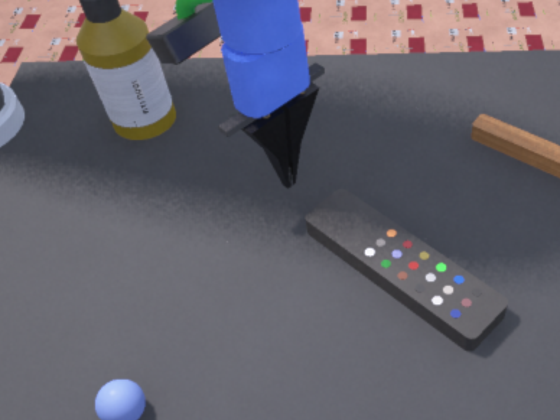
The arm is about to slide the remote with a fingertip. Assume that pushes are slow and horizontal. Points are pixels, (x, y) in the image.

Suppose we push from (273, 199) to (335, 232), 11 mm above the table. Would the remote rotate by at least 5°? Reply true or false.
false
